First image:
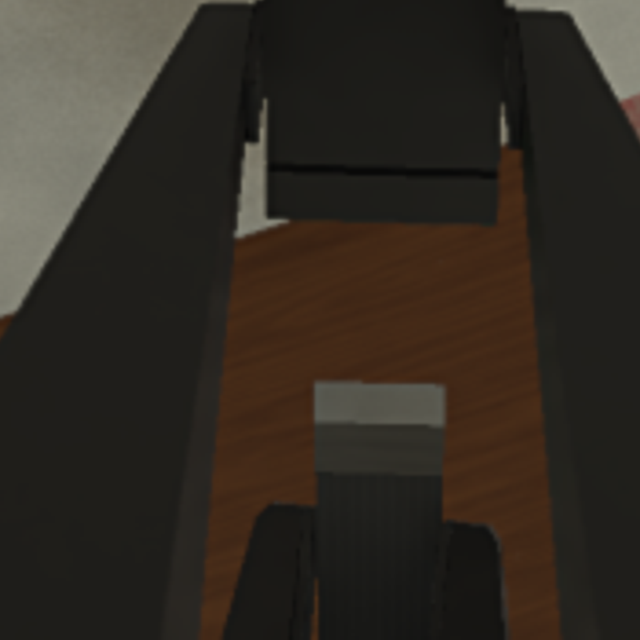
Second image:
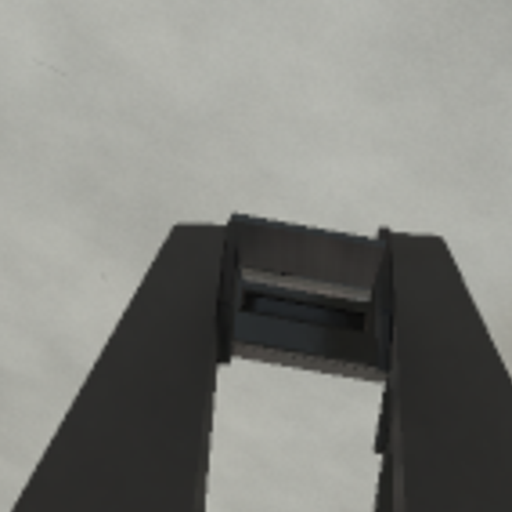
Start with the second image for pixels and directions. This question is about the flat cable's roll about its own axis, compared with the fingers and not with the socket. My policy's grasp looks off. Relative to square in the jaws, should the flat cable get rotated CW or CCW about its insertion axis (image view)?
CCW
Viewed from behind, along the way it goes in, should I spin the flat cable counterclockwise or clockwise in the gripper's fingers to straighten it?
counterclockwise
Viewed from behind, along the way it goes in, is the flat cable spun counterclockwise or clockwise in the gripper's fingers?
clockwise
